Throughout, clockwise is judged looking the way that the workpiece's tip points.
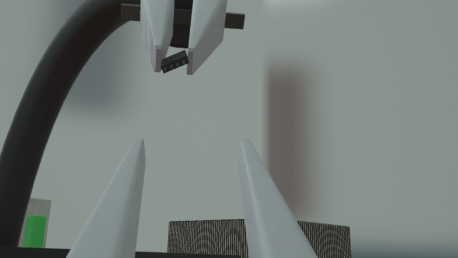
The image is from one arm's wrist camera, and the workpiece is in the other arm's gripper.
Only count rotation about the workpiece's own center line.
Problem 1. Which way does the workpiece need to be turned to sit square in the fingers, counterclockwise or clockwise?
Counterclockwise
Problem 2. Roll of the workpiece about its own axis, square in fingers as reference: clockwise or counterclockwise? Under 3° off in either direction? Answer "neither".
Clockwise
